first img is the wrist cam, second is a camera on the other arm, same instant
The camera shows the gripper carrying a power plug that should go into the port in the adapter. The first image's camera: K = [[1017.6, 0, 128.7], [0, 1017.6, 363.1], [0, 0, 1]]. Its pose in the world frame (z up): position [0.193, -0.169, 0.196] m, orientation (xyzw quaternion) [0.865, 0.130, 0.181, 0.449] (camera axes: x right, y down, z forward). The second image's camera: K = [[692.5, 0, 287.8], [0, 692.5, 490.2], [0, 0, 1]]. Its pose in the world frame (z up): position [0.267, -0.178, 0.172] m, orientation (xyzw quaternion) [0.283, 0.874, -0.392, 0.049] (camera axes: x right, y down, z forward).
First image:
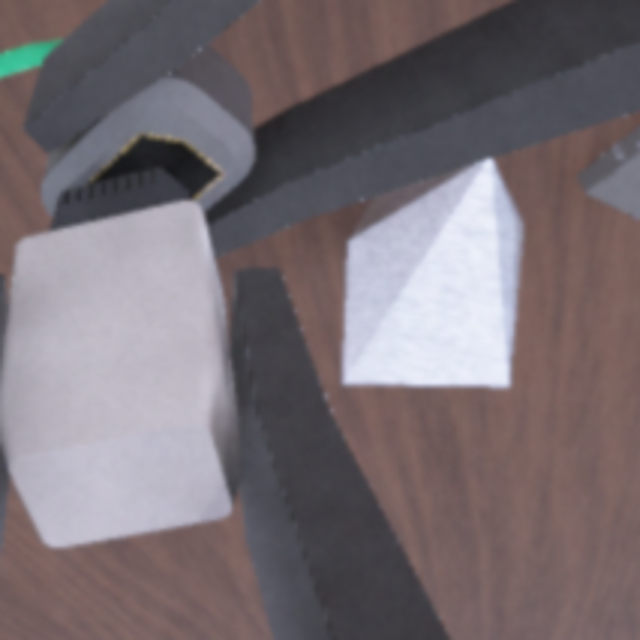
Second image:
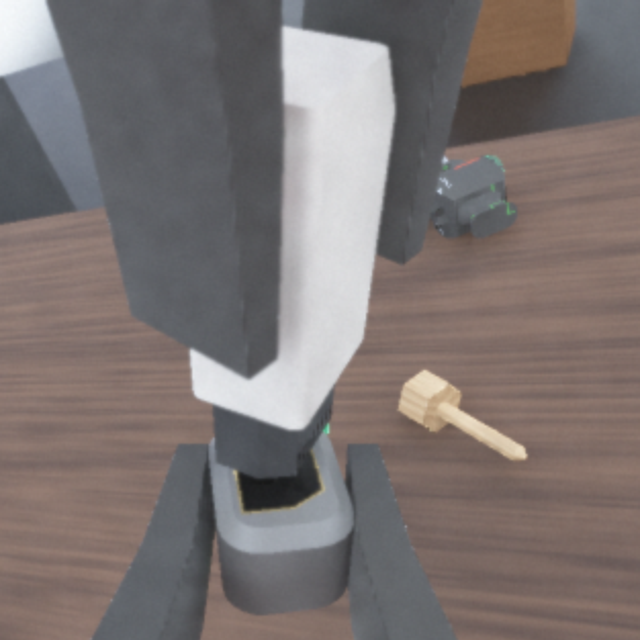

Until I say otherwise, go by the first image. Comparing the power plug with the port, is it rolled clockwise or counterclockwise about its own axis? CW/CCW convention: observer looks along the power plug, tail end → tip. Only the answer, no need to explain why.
clockwise

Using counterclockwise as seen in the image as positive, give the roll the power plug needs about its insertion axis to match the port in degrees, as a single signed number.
34

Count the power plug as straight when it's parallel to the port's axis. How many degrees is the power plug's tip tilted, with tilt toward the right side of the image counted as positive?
-3°

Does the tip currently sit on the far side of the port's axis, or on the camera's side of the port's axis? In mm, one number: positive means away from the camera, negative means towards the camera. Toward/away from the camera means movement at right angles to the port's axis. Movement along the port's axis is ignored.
1.2

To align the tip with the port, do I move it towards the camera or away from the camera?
towards

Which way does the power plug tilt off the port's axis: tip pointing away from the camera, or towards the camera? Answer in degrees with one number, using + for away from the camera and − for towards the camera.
5
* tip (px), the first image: (121, 214)
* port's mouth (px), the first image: (140, 192)
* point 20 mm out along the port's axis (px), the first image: (131, 290)
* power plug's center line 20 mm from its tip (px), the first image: (121, 304)
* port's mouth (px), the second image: (275, 463)
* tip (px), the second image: (279, 434)
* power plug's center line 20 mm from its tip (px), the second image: (283, 322)
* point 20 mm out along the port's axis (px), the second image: (274, 346)
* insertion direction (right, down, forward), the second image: [-0.01, 0.74, 0.67]
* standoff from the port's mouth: 3.5 mm
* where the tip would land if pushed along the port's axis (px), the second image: (279, 453)
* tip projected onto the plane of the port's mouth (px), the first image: (122, 198)
